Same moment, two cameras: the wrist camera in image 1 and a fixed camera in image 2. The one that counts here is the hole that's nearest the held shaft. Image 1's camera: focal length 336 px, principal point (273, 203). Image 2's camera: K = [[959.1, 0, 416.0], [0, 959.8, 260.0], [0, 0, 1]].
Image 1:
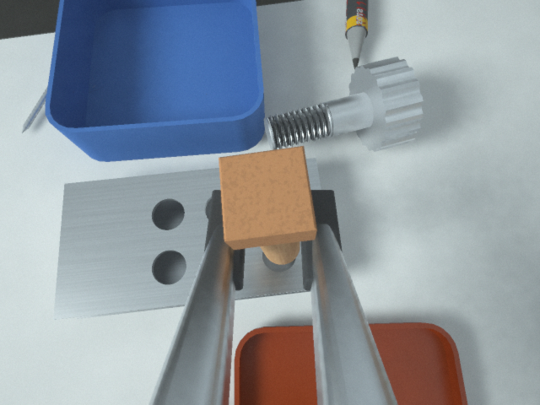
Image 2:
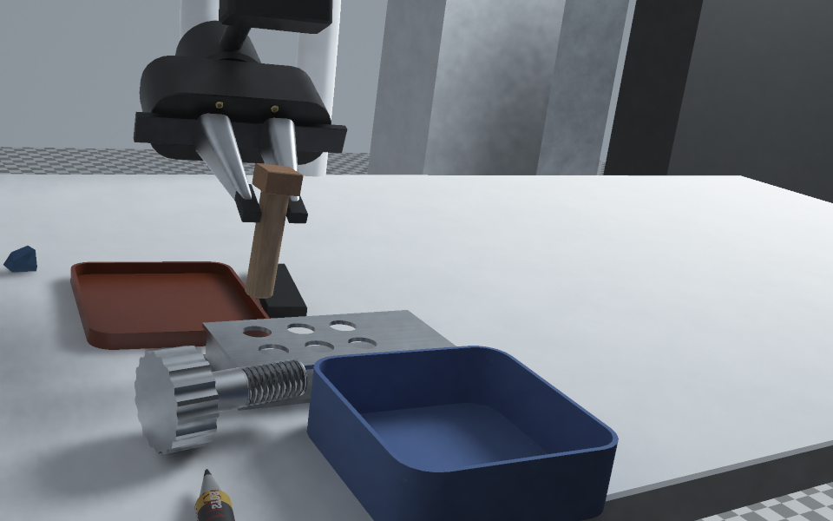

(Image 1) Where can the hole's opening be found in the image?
(279, 254)

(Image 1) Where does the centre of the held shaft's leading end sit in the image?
(281, 246)

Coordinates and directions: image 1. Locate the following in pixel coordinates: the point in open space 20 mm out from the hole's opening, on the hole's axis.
(279, 247)

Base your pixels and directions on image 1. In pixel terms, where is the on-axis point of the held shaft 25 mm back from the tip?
(278, 234)

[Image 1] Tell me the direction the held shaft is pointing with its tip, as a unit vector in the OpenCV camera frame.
[0.08, 0.29, 0.95]

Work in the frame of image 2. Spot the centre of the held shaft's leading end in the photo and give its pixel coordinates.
(258, 294)

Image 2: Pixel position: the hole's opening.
(256, 331)

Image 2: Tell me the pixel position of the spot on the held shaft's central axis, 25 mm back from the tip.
(265, 251)

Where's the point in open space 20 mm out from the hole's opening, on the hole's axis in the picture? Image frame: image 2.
(259, 298)

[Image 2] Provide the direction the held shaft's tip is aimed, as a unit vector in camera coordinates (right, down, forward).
[-0.19, 0.95, 0.24]

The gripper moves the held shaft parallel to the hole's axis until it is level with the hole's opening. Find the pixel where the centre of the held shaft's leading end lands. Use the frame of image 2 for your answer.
(255, 331)

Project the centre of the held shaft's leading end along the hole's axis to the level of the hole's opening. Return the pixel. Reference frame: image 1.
(280, 254)

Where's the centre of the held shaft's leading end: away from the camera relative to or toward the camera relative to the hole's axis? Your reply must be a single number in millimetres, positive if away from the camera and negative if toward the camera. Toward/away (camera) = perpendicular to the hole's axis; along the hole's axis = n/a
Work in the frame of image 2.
-0.1

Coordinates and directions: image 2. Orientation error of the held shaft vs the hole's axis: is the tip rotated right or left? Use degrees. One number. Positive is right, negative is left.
-4

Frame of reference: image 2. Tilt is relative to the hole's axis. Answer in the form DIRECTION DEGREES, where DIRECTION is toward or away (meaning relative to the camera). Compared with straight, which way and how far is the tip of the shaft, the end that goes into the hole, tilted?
toward 2
